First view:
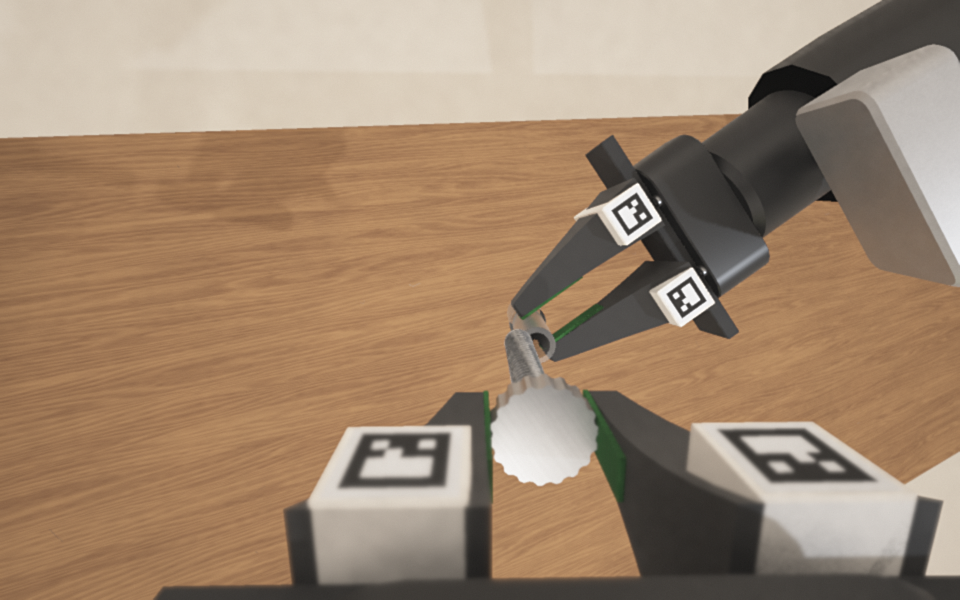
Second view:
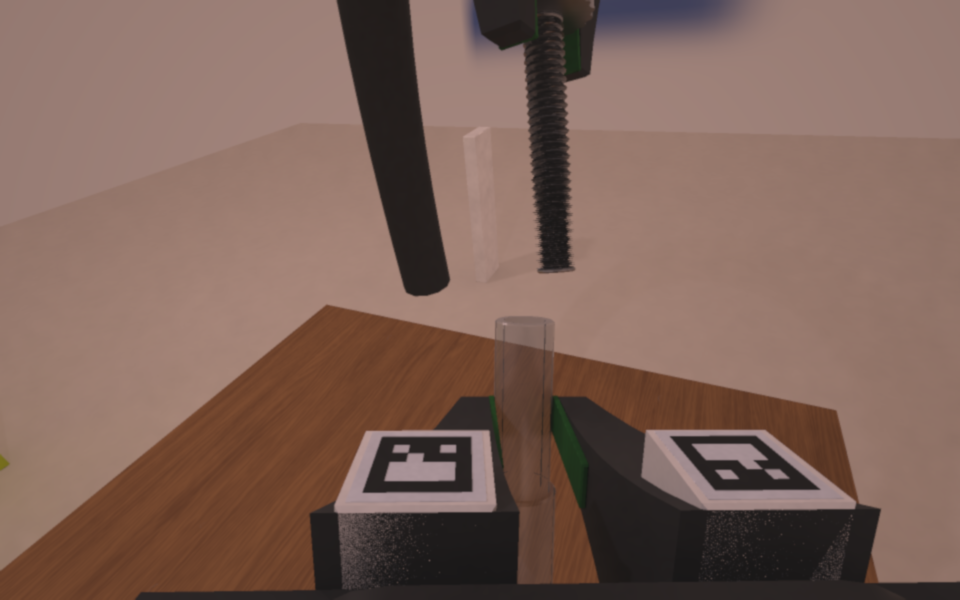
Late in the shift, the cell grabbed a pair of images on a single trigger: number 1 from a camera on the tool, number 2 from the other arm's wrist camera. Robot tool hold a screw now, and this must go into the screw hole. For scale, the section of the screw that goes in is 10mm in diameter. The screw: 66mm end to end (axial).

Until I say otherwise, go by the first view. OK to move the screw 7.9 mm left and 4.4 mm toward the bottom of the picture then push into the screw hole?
No. That move goes the wrong way. Tilt the screw's back end 4° toward the top of the picture, pivoting on its tip. Move the screw 7.9 mm right and 4.4 mm toward the bottom of the picture. Then push it straight in.
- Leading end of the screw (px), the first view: (517, 341)
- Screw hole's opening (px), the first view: (536, 345)
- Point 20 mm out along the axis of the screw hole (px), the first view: (542, 360)
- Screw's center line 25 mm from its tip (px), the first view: (524, 367)
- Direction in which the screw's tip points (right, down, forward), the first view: [-0.01, -0.23, 0.97]
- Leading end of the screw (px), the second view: (556, 271)
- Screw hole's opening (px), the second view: (524, 320)
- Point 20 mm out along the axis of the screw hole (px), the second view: (526, 237)
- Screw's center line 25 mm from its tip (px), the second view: (550, 169)
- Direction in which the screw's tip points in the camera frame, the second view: [0.07, 0.99, 0.10]
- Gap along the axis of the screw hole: 11.6 mm
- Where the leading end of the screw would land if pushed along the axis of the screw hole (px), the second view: (554, 317)
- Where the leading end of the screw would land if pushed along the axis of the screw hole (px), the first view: (516, 334)

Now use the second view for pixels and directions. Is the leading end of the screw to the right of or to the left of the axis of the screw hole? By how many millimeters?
7.4 mm right
